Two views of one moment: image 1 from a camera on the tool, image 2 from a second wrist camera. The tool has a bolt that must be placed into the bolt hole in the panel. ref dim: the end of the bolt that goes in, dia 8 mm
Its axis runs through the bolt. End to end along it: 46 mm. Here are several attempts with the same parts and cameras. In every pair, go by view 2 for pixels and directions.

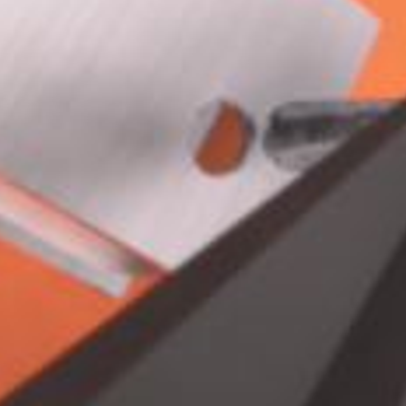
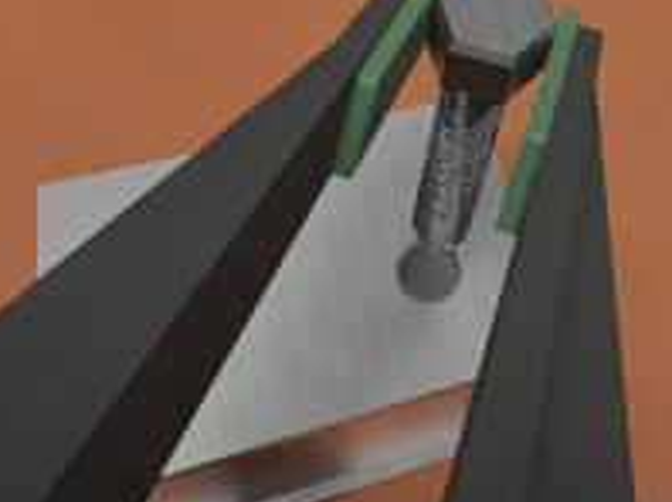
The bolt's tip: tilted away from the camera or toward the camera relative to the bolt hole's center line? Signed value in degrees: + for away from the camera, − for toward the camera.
0
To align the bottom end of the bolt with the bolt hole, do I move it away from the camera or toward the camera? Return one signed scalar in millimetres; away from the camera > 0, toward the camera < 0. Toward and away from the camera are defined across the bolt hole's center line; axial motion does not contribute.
0
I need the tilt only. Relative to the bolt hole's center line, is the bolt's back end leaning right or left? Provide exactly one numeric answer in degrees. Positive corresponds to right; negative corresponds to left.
0
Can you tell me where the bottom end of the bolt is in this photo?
(440, 223)

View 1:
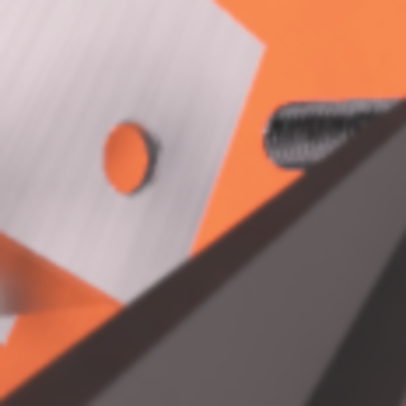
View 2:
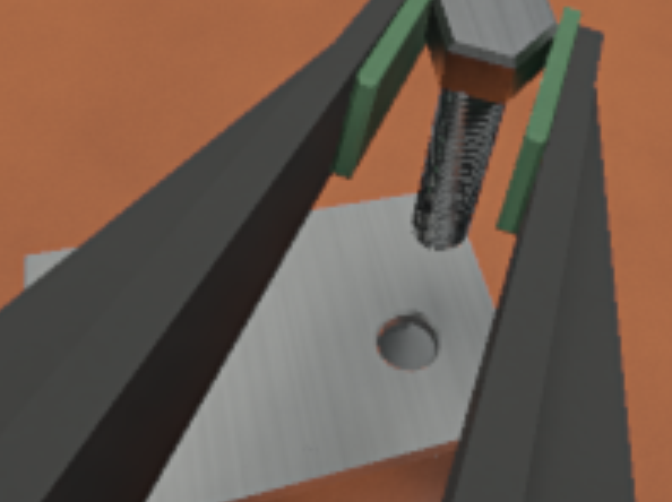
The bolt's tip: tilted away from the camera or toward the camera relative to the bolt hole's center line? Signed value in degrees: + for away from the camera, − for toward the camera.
14
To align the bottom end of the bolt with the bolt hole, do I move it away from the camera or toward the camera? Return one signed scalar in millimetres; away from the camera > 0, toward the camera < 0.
1
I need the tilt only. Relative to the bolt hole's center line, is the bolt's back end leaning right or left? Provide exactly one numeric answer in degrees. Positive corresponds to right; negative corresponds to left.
0
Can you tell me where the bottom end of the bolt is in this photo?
(440, 223)

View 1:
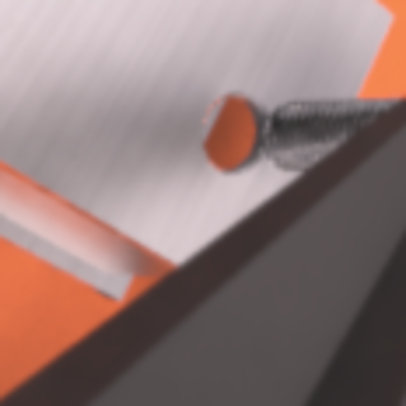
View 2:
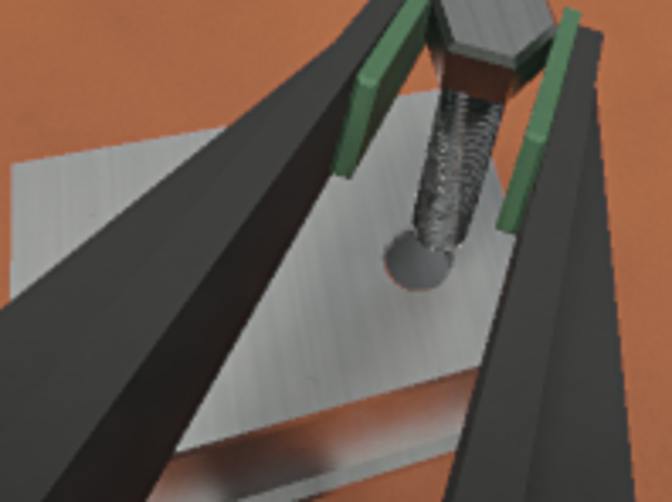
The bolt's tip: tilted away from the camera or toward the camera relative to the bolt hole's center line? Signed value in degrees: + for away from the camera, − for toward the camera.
2
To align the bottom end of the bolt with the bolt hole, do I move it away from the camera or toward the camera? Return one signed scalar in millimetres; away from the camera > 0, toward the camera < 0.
-2
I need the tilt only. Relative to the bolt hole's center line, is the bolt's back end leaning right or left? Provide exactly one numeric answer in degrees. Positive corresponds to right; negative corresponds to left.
-1
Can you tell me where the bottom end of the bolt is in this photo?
(440, 223)

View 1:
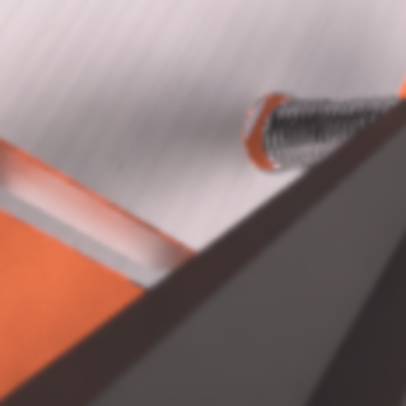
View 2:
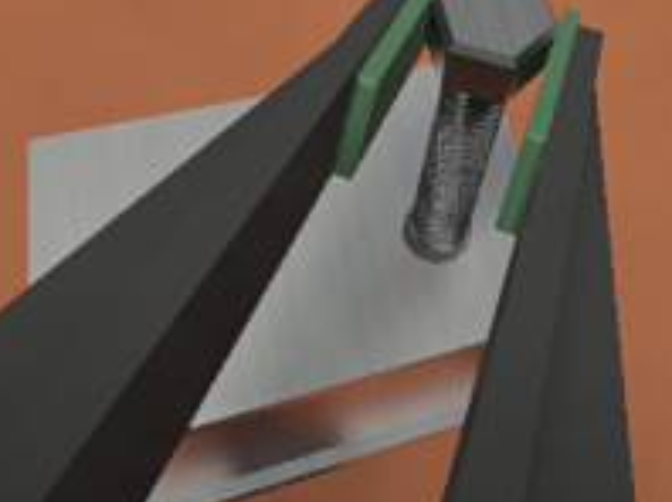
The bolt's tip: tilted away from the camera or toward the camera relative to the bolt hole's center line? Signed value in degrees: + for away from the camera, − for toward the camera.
0
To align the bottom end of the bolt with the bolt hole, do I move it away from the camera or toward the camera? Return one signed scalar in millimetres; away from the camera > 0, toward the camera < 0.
0
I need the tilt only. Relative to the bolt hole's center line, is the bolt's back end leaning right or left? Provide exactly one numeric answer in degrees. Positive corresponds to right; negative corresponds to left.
0
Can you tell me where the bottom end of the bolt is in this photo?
(439, 222)

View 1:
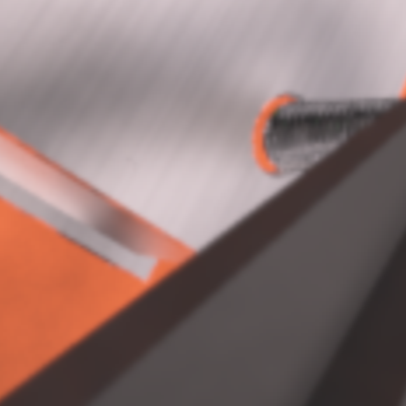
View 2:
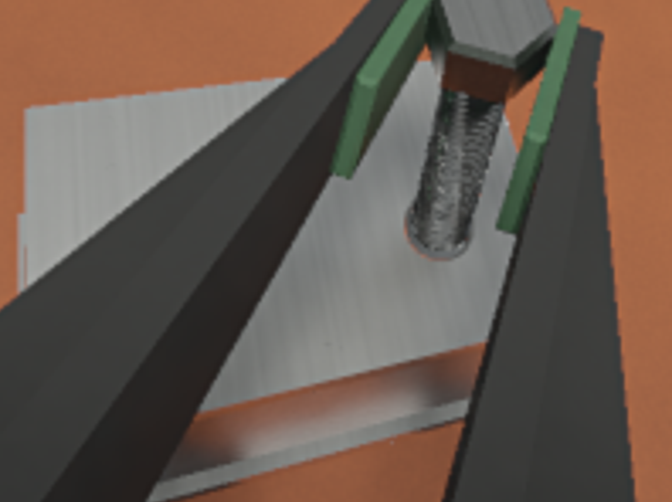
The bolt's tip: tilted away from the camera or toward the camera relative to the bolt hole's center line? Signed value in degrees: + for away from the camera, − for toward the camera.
3
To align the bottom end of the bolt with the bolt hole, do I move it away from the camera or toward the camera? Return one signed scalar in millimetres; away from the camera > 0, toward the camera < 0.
0
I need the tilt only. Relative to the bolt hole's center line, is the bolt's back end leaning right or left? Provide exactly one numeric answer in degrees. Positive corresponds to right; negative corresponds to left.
-7
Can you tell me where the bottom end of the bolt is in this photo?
(440, 223)
